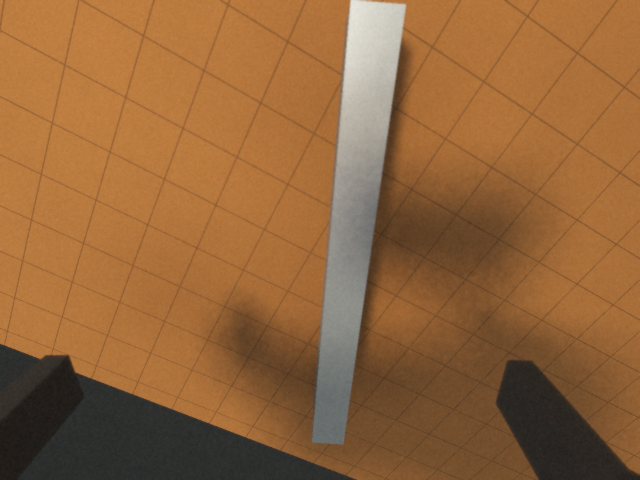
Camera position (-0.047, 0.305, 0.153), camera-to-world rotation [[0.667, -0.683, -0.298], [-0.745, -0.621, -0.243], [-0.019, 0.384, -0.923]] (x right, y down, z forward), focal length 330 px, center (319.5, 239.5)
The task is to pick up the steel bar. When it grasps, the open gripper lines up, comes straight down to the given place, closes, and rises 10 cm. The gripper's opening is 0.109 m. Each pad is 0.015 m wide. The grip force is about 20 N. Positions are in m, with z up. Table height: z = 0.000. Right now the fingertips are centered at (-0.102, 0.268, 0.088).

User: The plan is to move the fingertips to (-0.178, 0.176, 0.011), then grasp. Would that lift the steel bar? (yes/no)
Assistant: no

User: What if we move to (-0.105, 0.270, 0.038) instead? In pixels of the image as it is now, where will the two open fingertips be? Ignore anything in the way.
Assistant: (157, 282) and (429, 284)

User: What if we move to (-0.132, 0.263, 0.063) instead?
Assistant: (102, 377) and (406, 381)

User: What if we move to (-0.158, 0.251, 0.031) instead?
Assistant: (141, 369) and (367, 371)

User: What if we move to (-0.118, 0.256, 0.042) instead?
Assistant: (165, 327) and (430, 330)
